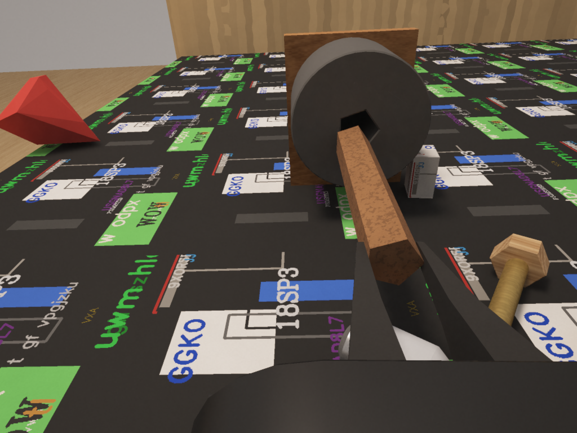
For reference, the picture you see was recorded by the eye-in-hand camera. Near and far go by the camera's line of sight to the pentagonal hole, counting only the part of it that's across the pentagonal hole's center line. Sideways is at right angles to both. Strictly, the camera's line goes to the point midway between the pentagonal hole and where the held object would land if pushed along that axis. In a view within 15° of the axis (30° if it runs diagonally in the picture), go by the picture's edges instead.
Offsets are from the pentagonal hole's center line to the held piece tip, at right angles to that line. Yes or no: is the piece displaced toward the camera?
No
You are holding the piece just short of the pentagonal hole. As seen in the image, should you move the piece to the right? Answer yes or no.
Yes
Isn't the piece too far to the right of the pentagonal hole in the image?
No
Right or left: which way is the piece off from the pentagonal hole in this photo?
It's off to the left.
